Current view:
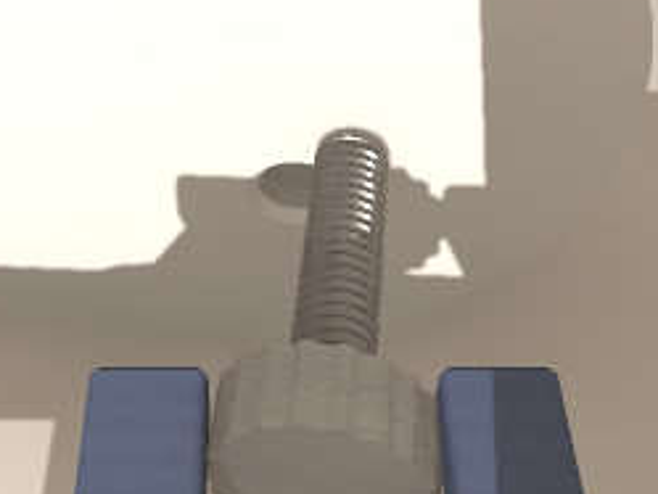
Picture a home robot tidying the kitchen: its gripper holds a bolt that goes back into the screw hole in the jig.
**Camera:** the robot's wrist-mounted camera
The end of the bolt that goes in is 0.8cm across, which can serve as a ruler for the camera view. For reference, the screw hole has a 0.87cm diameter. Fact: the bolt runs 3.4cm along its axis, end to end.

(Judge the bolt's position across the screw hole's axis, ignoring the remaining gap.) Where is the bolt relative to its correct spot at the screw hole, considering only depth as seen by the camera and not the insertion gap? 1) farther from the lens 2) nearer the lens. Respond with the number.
2
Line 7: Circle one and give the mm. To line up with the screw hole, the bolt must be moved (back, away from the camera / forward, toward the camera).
Back, away from the camera, 8.7 mm
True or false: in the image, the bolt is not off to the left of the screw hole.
True
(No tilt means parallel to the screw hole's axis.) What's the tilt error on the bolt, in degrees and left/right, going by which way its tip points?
5° right
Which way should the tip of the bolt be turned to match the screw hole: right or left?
Left
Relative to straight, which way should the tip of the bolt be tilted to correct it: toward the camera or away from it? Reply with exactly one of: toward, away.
toward
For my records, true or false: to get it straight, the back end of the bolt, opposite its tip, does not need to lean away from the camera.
False
